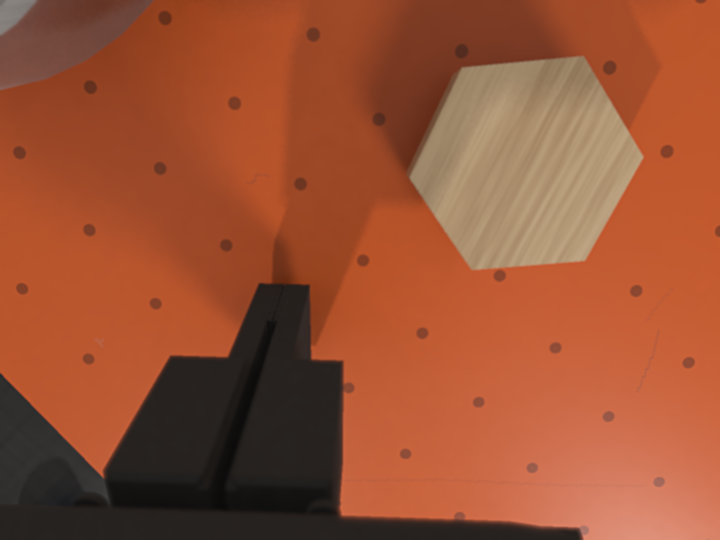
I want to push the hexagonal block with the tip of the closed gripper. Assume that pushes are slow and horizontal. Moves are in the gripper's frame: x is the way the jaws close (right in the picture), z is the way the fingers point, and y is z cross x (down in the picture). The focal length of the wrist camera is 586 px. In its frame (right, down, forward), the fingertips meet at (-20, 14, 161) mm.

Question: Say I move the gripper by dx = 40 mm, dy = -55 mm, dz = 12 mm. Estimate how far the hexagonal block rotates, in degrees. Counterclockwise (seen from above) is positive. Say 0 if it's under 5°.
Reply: -35

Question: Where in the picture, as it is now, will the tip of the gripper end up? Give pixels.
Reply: (443, 114)

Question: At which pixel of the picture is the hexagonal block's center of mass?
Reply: (517, 165)

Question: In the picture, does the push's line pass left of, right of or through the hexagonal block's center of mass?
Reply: Left of it
